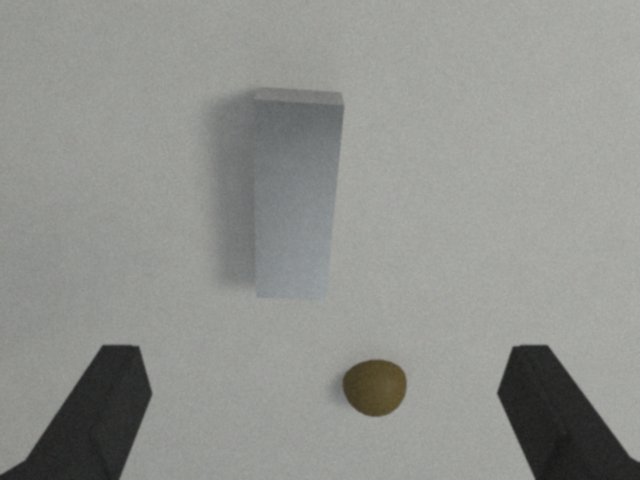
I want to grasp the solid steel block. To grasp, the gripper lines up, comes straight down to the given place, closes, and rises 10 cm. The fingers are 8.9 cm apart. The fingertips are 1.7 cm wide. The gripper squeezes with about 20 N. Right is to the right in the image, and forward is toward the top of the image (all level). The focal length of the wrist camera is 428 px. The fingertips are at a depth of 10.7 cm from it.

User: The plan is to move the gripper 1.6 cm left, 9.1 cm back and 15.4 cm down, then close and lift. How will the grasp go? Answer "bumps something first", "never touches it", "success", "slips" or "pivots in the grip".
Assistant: pivots in the grip

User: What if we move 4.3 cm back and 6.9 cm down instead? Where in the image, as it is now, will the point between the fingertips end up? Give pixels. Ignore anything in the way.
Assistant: [321, 316]

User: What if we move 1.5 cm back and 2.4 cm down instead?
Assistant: [324, 344]

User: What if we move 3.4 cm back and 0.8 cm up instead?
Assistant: [326, 477]
